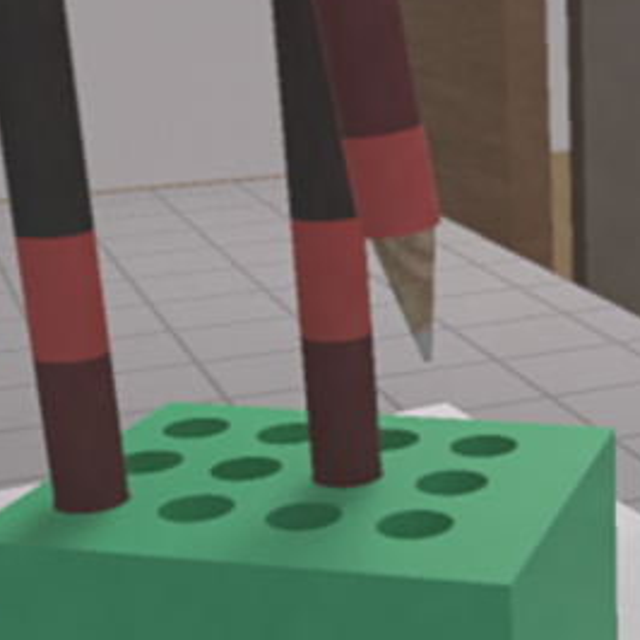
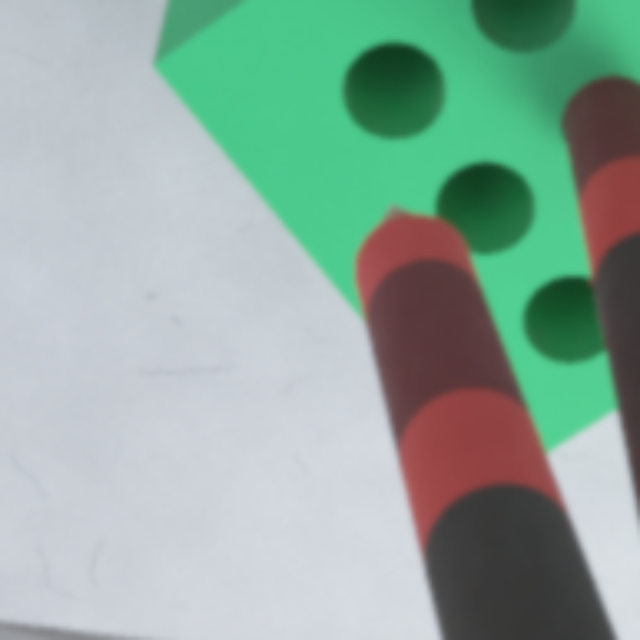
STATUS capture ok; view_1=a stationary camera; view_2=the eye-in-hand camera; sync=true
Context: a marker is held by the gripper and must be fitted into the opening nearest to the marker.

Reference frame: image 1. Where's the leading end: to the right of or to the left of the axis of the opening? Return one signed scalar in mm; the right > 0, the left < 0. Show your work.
Leading end at (428, 361), opening at (415, 524)
Gap along the axis ≈ 24.9 mm
Pushed straight in, it lands at (437, 518)
Its miss has a component of 22.4 px to the right
Scale that way ≈ 6.61 px/mm
Offset = 22.4 / 6.61 = 3.4 mm
=> 3.4

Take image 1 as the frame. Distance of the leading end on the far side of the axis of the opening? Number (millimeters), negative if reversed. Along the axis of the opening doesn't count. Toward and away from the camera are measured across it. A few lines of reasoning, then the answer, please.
Image 1: leading end at (428, 361), opening at (415, 524)
Image 2: leading end at (393, 209), opening at (394, 91)
Let g be the gap along the axis, d the offset away from image 1's camera, and s the offset to the right in image 1
s ≈ 3.4 mm
In image 1 it looks 23.8 mm out along the axis: 0.93 g + 0.38 d = 23.8
In image 2 it looks -0.4 mm across the axis (right is positive): 0.82 d - 0.58 s = -0.4
Solving: g = 24.8 mm, d = 1.9 mm
=> 1.9

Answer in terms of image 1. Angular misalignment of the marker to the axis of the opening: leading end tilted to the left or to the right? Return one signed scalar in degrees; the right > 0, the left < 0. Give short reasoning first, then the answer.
Leading end at (428, 361)
30 mm back along its center line: (387, 158)
If it were straight, that would be at (416, 155)
The difference has a component of 28.9 px to the left
At about 7.16 px/mm, that's 28.9 / 7.16 = 4.0 mm
Its back end leans asin(4.0 / 30) = 8° that way, so its leading end points to the right
=> 8
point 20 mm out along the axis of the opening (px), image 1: (407, 398)
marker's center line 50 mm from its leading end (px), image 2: (447, 380)
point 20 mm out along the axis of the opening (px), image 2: (396, 157)
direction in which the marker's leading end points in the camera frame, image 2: [-0.15, -0.37, 0.92]
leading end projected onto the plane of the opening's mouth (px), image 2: (391, 123)

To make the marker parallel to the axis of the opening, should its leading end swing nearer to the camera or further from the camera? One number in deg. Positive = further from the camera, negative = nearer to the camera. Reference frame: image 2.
-6

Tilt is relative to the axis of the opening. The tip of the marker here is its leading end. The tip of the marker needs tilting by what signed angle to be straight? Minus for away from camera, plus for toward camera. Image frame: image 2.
+6°

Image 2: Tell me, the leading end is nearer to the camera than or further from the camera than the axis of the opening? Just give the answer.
further

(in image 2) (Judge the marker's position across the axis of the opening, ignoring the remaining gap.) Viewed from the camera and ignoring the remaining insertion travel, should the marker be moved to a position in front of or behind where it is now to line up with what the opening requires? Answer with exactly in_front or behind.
in_front
